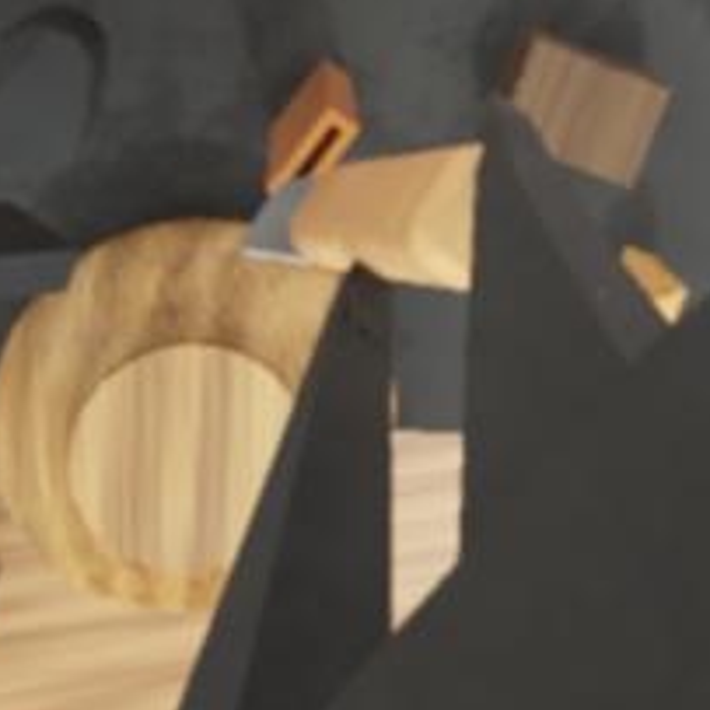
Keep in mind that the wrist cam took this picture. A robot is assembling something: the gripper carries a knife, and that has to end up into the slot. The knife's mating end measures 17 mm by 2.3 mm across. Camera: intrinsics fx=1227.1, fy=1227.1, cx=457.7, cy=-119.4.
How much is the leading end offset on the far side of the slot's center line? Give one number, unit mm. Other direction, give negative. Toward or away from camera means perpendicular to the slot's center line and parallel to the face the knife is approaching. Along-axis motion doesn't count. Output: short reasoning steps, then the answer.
Leading end at [260, 216], slot at [313, 159]
Gap along the axis ≈ 6.7 mm
Pushed straight in, it lands at [261, 207]
Its miss has a component of 47.4 px away from the camera
Scale that way ≈ 4.38 px/mm
Offset = 47.4 / 4.38 = 10.8 mm
Answer: 10.8
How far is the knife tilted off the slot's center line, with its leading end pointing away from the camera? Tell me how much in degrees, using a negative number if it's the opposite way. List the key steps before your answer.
Leading end at [260, 216]
50 mm back along its center line: [313, 216]
If it were straight, that would be at [252, 307]
The difference has a component of 82.4 px toward the camera
At about 5.44 px/mm, that's 82.4 / 5.44 = 15.1 mm
Its back end leans asin(15.1 / 50) = 18° that way, so its leading end points away from the camera
Answer: 18
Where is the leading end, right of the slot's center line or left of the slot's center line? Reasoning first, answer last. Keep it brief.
Leading end at [260, 216], slot at [313, 159]
Gap along the axis ≈ 6.7 mm
Pushed straight in, it lands at [261, 207]
Its miss has a component of 51.1 px left
Scale that way ≈ 4.48 px/mm
Offset = 51.1 / 4.48 = 11.4 mm
Answer: left
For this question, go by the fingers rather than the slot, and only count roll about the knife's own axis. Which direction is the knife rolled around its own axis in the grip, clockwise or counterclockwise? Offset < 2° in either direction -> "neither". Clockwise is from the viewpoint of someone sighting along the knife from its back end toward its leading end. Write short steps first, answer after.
Across its leading end, its midline runs from [241, 246] to [279, 188]
Square in the fingers, that would run from [241, 246] to [279, 188]
So it's rolled about 0°
Answer: neither
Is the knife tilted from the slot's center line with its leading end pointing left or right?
left
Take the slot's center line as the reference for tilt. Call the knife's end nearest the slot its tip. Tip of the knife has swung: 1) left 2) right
1
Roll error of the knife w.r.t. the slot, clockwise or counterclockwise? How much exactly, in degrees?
0°
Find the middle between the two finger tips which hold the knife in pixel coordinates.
[433, 193]
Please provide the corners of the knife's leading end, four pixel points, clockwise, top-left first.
[276, 186], [281, 189], [243, 247], [238, 244]
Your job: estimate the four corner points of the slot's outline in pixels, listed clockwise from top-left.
[331, 123], [343, 131], [295, 195], [283, 187]
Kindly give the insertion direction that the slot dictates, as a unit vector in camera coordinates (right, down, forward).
[-0.13, -0.05, 0.99]
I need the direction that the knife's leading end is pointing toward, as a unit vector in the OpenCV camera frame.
[-0.34, 0.25, 0.91]
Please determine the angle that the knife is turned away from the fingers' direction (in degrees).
33
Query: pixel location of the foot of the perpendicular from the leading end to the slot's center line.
[313, 167]
